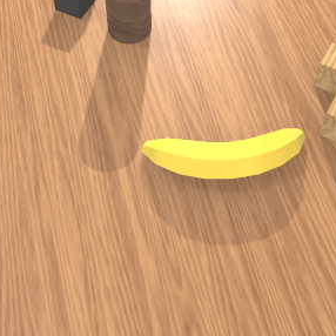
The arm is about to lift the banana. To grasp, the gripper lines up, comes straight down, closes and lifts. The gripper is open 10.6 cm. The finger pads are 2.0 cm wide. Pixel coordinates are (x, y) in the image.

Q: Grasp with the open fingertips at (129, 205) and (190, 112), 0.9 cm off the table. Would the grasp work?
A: Yes
